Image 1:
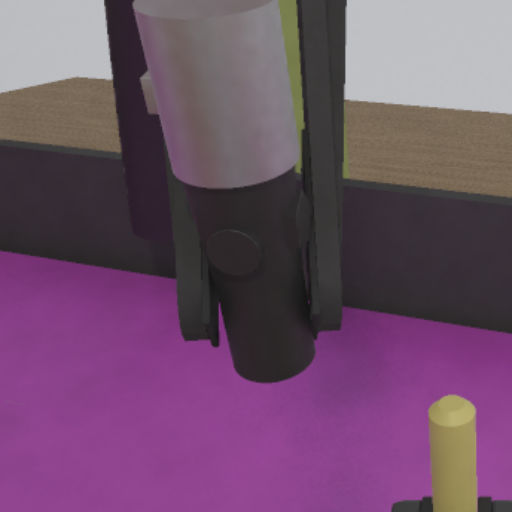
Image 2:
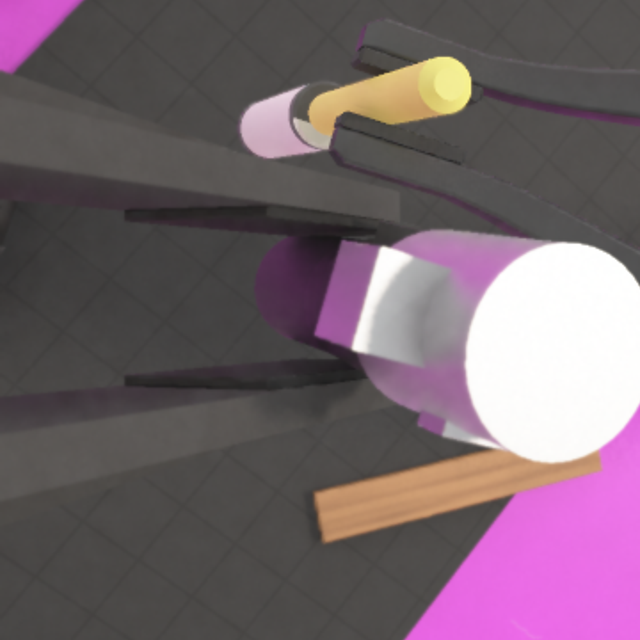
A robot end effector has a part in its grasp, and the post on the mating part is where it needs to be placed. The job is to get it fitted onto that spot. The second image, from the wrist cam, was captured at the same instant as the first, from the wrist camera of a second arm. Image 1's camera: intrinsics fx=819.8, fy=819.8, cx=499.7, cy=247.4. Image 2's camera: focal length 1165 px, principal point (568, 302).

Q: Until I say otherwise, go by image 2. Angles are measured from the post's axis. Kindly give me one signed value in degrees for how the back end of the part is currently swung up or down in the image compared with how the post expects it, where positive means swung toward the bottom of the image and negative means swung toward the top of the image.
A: +2°
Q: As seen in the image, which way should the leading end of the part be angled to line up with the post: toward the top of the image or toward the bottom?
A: bottom
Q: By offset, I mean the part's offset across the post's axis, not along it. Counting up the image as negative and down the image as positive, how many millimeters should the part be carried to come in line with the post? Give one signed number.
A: -23 mm
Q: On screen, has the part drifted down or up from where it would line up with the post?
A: Down
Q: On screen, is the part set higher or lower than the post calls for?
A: lower
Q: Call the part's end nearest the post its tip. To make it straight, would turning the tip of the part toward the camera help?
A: No
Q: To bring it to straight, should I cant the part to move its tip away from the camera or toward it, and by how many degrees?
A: Tip away from the camera, 6°
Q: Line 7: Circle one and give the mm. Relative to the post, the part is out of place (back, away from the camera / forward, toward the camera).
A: Forward, toward the camera, 20 mm
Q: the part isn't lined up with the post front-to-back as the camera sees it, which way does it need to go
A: back, away from the camera
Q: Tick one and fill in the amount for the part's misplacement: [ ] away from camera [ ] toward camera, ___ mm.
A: Toward camera, 20 mm
